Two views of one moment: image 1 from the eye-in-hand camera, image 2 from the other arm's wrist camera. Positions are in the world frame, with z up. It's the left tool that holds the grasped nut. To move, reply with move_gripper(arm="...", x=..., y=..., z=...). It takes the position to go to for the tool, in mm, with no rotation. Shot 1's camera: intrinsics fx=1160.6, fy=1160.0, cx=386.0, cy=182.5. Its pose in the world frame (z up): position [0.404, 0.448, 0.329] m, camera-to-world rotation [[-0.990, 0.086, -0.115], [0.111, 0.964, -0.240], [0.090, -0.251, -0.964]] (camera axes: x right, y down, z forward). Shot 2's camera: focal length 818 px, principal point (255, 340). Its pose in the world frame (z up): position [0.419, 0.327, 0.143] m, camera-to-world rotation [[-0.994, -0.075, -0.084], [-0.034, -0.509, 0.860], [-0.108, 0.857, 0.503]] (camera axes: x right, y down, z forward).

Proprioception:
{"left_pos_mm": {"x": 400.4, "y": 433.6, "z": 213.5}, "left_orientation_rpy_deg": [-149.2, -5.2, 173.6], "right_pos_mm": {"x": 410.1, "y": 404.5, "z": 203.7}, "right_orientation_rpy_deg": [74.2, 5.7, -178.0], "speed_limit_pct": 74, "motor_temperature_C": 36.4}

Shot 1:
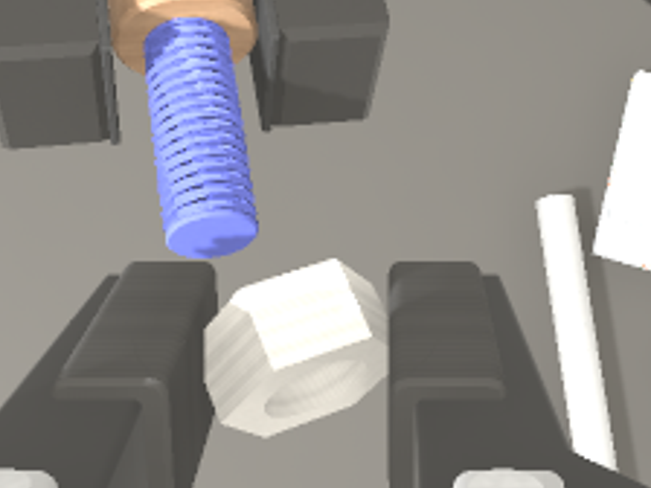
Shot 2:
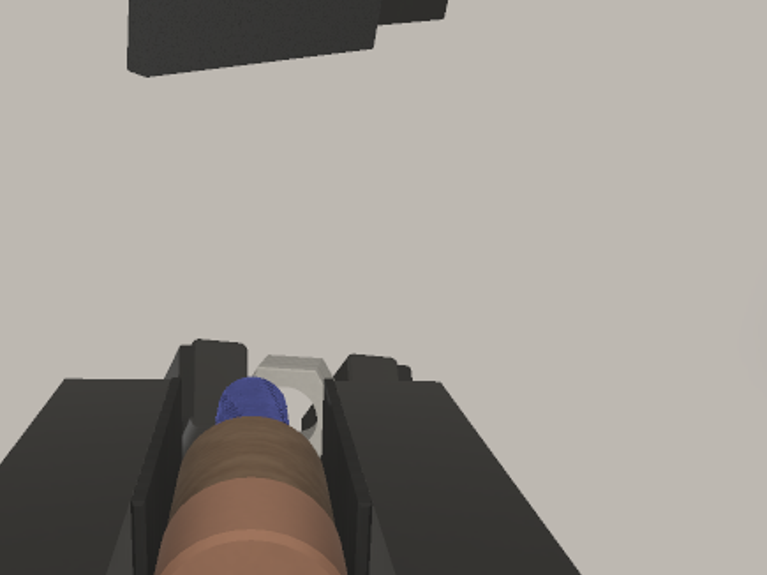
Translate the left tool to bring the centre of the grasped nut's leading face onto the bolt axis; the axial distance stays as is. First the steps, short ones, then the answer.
Now at {"x": 400.4, "y": 433.6, "z": 213.5}
Move by {"x": 5.7, "y": 1.8, "z": -5.0}
x: 400.4 + 5.7 = 406.1
y: 433.6 + 1.8 = 435.4
z: 213.5 - 5.0 = 208.5
So: move_gripper(arm="left", x=406.1, y=435.4, z=208.5)

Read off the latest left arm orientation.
[-149.2, -5.2, 173.6]
